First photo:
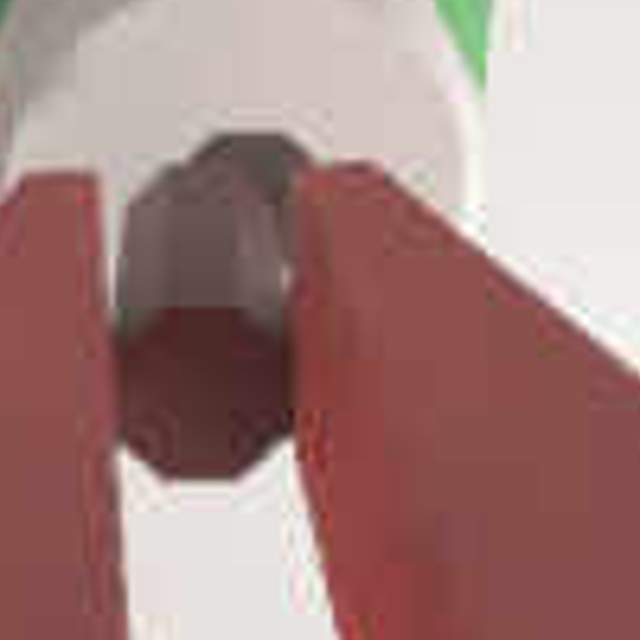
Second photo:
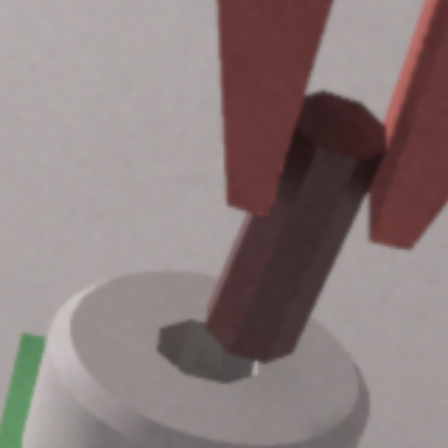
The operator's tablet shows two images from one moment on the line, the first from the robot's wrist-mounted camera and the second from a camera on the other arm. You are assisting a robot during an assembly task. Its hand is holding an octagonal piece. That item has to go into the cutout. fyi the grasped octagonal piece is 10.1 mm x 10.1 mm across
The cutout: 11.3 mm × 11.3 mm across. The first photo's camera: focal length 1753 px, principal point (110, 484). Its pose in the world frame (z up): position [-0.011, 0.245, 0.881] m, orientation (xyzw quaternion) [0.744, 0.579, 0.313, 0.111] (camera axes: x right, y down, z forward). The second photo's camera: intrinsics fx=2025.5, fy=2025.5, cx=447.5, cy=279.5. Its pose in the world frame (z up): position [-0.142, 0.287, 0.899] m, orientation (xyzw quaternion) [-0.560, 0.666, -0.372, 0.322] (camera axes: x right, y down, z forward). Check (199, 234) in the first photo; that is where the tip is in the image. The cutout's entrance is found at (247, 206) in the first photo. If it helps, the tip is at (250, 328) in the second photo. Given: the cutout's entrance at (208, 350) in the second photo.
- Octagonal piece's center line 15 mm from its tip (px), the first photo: (199, 306)
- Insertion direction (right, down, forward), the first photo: [-0.03, -0.57, 0.82]
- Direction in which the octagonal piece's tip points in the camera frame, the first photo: [0.04, -0.43, 0.90]
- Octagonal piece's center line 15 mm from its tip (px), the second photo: (294, 228)
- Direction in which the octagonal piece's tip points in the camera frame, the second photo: [-0.37, 0.71, 0.60]
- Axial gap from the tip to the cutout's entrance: 4.2 mm
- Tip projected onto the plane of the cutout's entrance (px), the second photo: (241, 358)
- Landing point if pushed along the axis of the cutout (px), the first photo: (195, 207)
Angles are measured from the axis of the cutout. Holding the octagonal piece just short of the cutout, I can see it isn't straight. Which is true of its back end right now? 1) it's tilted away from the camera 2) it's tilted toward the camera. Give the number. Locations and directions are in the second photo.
2
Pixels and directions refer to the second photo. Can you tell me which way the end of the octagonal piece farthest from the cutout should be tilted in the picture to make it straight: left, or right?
Left
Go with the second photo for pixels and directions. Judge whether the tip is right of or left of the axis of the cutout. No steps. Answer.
Right
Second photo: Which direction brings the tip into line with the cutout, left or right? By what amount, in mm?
3.7 mm left
